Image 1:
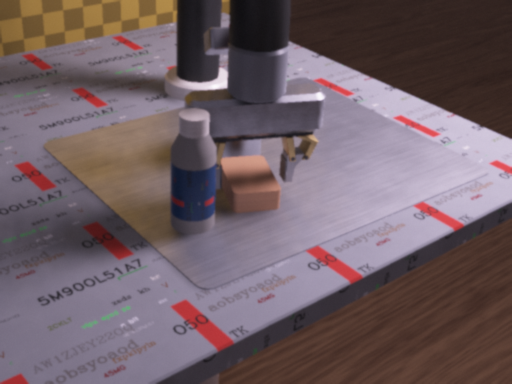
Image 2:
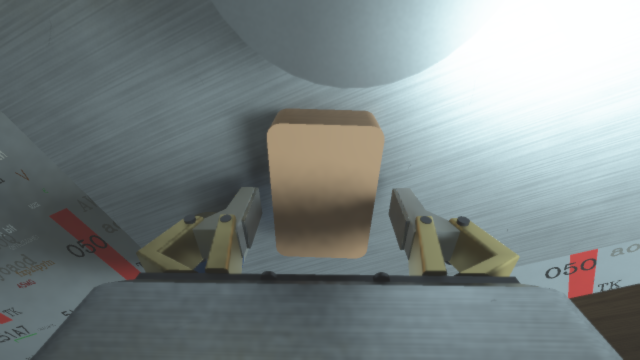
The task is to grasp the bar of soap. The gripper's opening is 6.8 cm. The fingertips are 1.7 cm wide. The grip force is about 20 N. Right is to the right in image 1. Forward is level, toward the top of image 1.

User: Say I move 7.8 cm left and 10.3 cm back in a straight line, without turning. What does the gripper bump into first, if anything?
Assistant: The bottle
